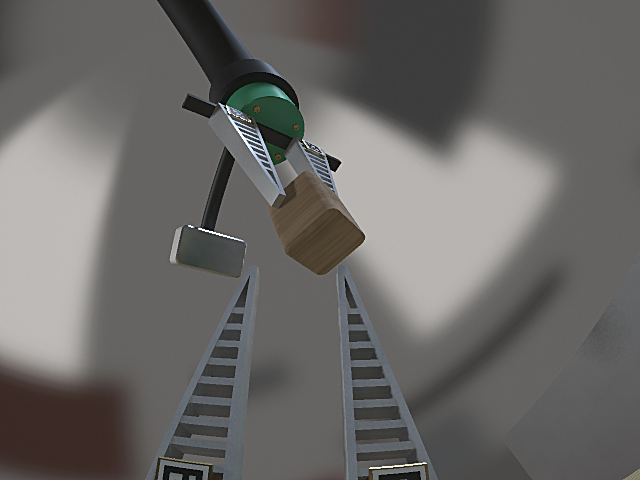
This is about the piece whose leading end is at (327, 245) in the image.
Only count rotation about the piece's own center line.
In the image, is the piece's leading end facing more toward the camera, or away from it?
Toward

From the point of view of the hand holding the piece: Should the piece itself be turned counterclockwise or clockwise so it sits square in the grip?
Clockwise

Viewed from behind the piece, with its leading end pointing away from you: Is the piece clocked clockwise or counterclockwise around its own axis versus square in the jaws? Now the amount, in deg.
Counterclockwise, 18°
